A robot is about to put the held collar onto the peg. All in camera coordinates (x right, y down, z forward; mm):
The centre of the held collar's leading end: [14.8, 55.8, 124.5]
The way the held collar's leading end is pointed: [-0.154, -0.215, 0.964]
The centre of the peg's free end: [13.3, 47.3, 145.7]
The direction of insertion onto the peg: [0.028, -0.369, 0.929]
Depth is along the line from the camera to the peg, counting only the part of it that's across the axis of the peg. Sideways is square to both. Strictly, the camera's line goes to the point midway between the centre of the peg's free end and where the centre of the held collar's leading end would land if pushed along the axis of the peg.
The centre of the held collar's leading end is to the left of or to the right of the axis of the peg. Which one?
Right

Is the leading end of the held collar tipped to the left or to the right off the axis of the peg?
Left

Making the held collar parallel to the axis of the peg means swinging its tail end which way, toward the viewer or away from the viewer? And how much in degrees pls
Away, 8°

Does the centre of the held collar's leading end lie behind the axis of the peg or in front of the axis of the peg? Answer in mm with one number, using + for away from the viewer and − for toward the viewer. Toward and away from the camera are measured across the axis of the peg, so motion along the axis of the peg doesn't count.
0.3
